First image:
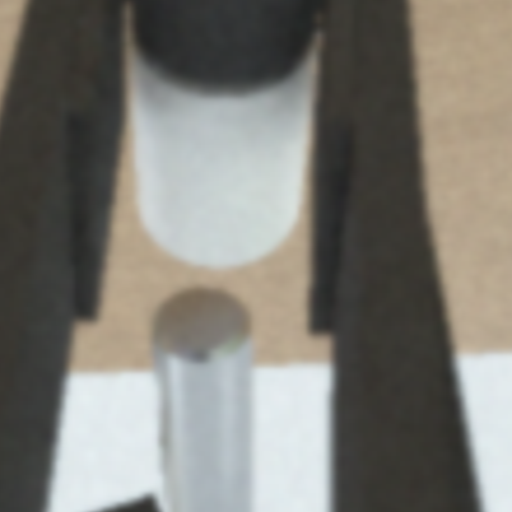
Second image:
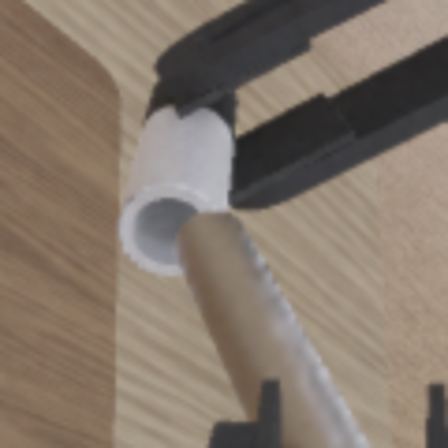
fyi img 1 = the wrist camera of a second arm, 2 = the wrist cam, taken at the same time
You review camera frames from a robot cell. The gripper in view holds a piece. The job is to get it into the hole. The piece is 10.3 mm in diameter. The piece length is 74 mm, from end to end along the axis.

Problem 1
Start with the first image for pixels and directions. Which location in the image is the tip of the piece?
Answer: (200, 318)
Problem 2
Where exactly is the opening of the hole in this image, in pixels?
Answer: (218, 197)
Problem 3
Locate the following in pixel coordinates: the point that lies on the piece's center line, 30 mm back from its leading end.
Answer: (208, 492)
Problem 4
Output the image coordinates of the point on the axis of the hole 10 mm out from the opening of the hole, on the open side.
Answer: (217, 246)
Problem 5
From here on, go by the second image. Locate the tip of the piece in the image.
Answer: (209, 242)
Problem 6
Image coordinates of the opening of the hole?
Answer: (170, 232)
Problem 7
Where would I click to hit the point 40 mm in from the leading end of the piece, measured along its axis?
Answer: (285, 392)
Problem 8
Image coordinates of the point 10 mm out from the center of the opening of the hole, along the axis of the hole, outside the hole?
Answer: (163, 266)
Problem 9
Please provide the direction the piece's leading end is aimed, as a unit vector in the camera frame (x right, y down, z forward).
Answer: [-0.28, -0.55, 0.79]
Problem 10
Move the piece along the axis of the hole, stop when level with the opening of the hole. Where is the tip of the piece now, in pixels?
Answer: (214, 205)
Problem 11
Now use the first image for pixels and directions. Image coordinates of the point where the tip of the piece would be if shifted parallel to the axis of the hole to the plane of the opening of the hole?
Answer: (201, 268)
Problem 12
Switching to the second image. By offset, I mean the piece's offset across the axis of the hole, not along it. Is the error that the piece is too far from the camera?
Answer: No
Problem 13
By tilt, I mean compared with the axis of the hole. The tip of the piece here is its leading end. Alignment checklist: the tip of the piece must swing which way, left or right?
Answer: right
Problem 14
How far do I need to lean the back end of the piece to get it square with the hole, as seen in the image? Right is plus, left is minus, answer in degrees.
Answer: -15°
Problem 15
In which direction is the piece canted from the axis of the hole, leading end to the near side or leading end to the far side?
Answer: Far side
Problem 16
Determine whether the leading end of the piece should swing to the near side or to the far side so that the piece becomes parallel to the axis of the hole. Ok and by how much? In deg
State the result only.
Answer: Near side, 7°
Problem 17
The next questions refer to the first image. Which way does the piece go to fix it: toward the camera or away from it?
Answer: Away from the camera, 7.8 mm.
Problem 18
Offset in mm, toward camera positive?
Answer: 7.8 mm
